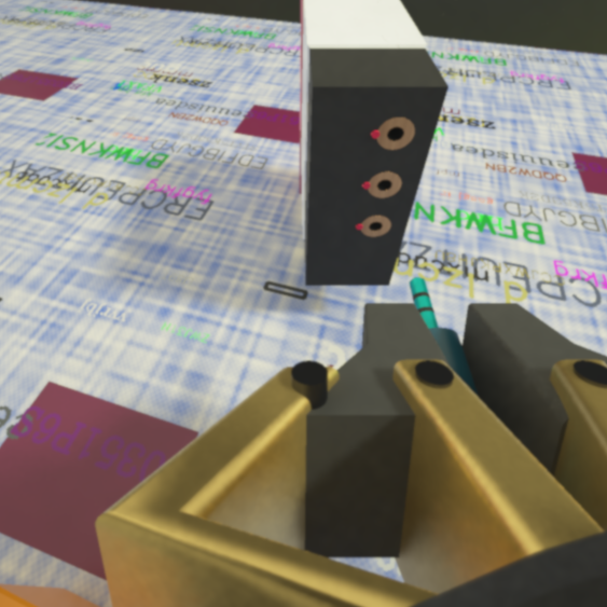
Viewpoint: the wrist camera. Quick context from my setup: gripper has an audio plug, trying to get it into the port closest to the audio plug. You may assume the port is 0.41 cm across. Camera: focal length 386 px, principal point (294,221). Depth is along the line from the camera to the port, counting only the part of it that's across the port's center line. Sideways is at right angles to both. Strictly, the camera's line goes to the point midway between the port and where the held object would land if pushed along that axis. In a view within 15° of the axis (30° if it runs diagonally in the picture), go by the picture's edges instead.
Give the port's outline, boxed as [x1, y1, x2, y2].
[376, 179, 392, 190]
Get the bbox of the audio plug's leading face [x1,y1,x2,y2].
[410, 276, 422, 283]
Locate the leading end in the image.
(416,280)
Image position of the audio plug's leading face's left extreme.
(410,281)
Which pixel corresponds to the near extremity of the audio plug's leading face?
(415,277)
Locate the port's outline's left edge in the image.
(377,187)
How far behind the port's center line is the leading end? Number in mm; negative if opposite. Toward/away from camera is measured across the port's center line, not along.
1.8
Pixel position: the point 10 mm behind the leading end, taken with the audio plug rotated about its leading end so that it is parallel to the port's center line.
(427,321)
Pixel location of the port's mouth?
(384,185)
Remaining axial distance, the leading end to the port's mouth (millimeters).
30.7 mm
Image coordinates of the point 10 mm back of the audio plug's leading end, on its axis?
(427,321)
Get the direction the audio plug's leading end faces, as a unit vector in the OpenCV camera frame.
[0.00, -0.71, 0.70]
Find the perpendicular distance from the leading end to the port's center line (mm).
2.4
